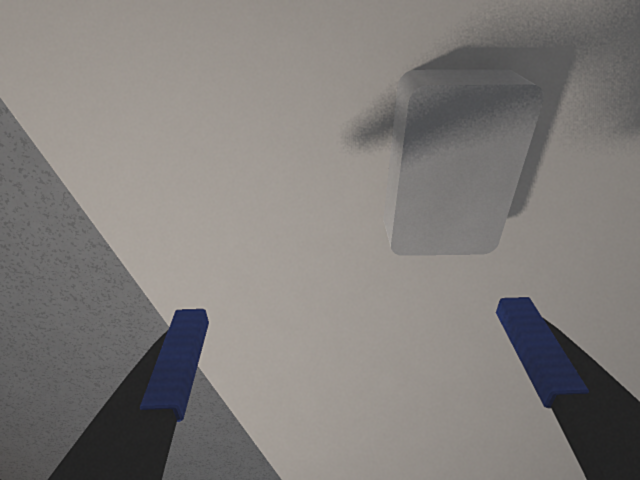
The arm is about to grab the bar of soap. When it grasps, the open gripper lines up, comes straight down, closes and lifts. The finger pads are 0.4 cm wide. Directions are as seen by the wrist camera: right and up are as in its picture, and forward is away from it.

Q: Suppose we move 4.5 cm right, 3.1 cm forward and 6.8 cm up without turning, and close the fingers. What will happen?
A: It's held firmly, and lifts cleanly.
